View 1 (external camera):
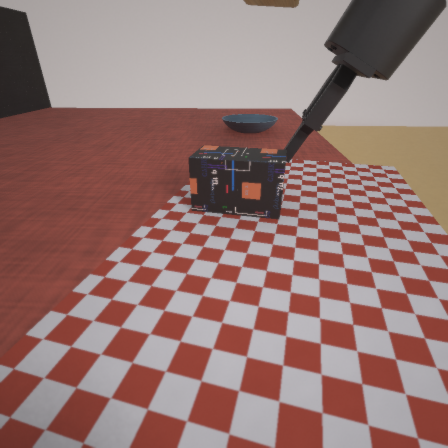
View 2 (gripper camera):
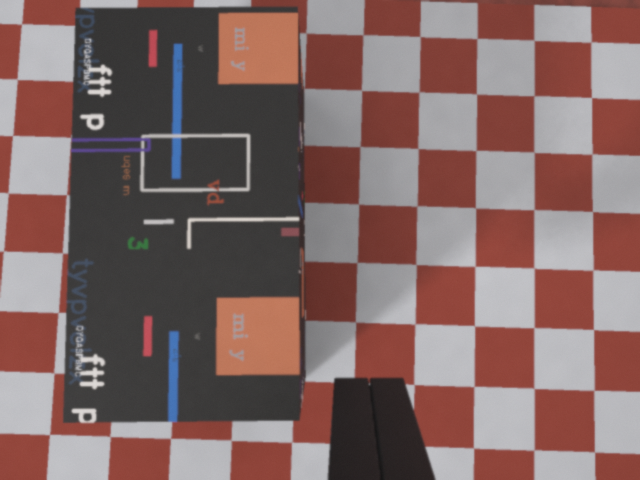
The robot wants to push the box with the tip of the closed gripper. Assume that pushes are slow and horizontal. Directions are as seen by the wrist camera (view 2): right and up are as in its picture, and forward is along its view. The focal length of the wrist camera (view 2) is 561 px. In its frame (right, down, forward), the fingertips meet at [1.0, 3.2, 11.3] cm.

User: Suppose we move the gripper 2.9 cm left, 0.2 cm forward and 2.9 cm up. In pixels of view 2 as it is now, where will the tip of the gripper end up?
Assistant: [225, 251]

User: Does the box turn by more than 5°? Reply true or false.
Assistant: true

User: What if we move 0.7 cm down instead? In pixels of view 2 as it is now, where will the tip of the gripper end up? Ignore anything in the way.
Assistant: [368, 434]
